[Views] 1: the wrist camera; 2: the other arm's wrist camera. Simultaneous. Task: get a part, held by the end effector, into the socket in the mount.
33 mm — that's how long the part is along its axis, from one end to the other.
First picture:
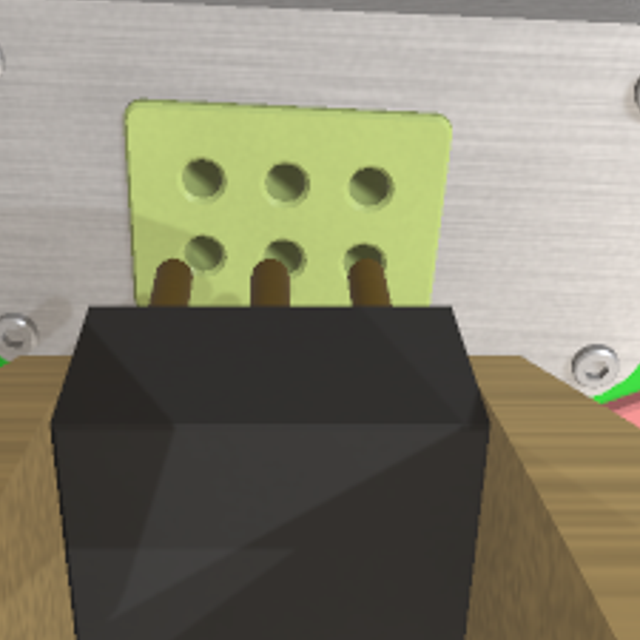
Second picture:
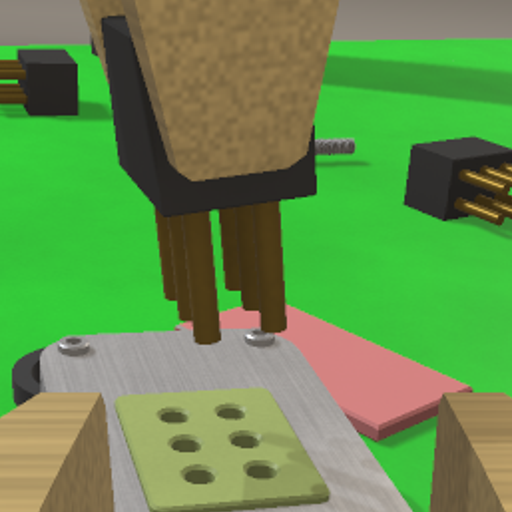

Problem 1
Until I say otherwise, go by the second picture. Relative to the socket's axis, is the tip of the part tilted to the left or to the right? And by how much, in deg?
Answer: 8 deg right
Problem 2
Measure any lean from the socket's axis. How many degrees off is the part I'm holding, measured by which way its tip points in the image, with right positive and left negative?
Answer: 8°
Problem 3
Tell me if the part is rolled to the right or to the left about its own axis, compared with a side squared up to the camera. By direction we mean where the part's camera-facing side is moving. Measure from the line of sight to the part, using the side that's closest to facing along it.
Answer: right
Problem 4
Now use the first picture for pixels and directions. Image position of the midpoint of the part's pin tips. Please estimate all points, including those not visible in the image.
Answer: x=270, y=320
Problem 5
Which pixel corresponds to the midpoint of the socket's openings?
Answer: x=283, y=223
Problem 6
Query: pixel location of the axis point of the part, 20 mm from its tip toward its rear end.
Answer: x=270, y=439
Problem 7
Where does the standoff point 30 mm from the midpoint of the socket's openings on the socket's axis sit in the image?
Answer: x=262, y=400
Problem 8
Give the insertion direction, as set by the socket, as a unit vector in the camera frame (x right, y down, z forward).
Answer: [0.06, -0.63, 0.78]
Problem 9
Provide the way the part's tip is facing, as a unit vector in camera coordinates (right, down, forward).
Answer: [0.00, -0.53, 0.85]
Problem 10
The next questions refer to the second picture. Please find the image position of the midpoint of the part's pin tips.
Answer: x=223, y=311
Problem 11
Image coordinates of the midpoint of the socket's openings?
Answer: x=216, y=441
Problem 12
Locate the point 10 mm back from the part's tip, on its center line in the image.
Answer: x=216, y=231
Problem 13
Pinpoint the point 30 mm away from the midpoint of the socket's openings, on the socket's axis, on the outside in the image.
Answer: x=227, y=215
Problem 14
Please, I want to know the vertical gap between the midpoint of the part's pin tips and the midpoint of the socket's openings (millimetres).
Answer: 18
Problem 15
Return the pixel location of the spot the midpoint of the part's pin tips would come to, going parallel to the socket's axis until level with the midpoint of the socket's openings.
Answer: x=216, y=441
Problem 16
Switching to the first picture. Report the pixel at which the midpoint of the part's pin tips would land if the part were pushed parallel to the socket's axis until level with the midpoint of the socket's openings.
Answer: x=281, y=223
